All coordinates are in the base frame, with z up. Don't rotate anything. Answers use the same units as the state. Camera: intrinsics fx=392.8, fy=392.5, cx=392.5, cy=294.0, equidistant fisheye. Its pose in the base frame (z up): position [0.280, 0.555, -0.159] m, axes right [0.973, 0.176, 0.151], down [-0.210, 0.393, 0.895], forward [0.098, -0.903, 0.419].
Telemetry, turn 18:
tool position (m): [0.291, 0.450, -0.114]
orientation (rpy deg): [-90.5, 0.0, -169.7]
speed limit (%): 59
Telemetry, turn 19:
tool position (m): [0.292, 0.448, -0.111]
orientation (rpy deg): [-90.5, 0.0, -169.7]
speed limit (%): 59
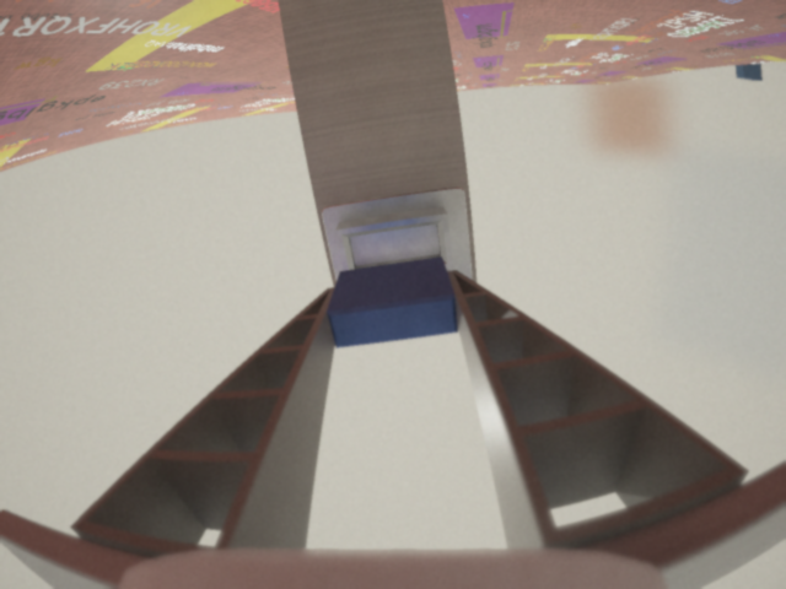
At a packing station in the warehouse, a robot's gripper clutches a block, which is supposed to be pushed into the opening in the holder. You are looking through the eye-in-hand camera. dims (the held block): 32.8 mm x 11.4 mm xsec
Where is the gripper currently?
[0.292, 0.448, -0.111]
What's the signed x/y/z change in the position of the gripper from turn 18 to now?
[0.001, -0.002, 0.003]
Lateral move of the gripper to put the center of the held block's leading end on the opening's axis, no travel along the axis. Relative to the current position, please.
[0.001, 0.000, 0.000]
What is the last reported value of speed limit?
59%
